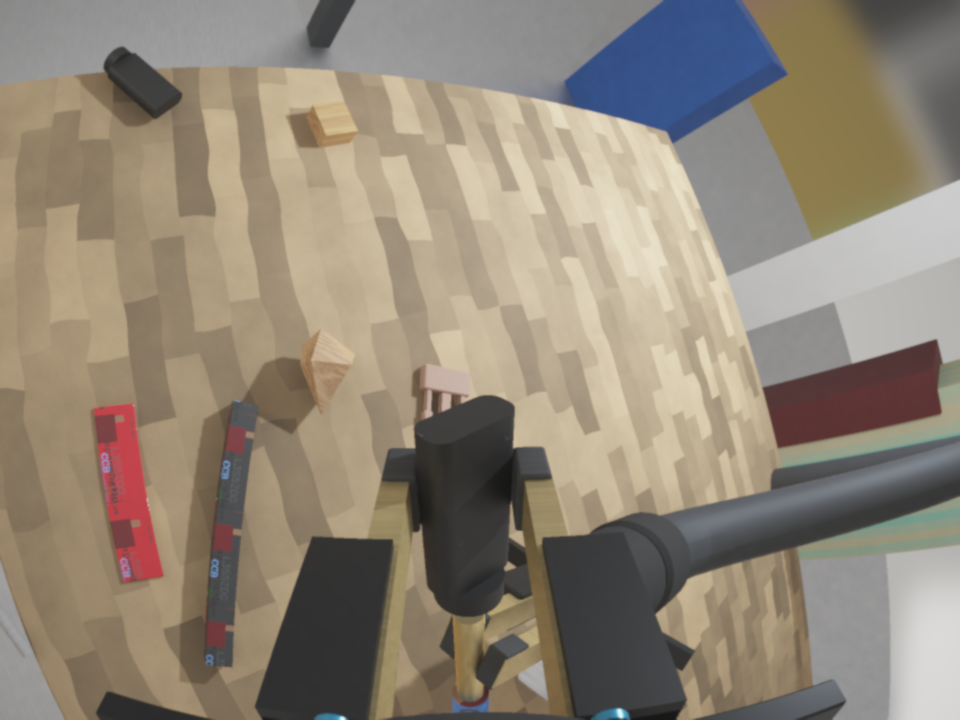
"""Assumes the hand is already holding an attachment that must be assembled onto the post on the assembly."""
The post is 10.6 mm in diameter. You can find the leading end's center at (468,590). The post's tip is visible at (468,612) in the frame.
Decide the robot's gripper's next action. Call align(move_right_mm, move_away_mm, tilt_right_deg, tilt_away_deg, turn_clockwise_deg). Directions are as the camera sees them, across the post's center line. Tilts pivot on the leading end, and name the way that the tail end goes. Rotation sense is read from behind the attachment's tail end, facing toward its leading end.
align(0.0, -0.3, 0, 0, 0)
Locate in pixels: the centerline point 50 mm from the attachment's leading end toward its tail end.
(466,464)
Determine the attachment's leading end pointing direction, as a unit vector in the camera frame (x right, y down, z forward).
[0.00, 0.91, 0.41]
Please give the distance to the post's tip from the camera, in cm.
17.6 cm
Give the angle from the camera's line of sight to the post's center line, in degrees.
38 deg
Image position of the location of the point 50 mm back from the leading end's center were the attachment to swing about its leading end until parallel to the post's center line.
(466,464)
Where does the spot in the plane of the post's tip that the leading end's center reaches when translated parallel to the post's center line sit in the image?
(468,611)
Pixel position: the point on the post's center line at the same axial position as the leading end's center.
(468,591)
